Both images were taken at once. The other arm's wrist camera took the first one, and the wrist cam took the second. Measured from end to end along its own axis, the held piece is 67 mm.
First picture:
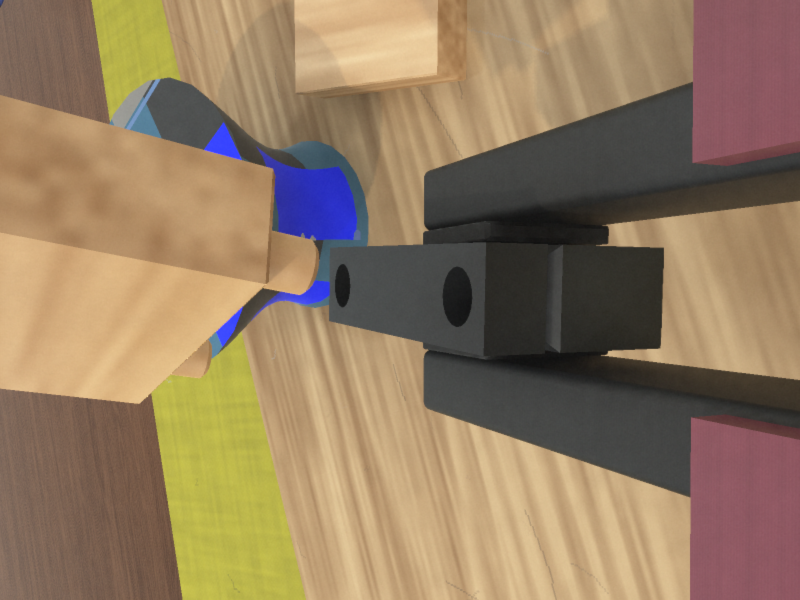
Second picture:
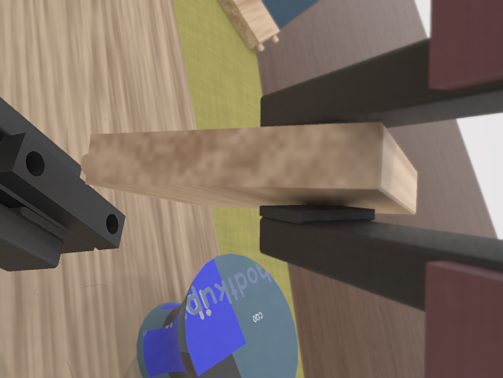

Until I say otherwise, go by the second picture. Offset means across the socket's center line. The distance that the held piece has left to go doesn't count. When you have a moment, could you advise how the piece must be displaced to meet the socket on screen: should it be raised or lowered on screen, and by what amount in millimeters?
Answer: Lowered, 3.3 mm
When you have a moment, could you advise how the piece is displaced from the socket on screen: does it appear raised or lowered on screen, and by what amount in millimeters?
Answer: Raised, 3.3 mm
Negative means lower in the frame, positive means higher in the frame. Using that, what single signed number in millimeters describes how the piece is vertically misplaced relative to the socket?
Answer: +3.3 mm
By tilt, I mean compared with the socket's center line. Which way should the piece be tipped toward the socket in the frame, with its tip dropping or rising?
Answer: dropping
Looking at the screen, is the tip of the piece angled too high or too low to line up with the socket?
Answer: Too high
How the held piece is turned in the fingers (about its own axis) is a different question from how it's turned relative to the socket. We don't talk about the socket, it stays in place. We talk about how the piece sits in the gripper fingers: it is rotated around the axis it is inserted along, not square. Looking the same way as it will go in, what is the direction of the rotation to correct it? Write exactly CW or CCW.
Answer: CCW
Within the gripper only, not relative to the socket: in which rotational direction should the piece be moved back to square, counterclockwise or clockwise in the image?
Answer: Counterclockwise
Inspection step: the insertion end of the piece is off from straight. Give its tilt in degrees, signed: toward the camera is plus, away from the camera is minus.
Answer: -8°
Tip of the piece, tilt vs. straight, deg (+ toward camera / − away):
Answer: -8°
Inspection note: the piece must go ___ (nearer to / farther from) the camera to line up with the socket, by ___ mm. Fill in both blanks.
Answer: Nearer to, 1.0 mm
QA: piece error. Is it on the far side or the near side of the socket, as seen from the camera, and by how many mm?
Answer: Far side, 1.0 mm
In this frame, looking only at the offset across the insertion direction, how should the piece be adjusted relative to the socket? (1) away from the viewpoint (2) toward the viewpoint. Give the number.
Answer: 2
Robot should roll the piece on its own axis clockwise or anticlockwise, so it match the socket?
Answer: clockwise
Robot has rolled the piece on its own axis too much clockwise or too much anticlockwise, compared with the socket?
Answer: anticlockwise
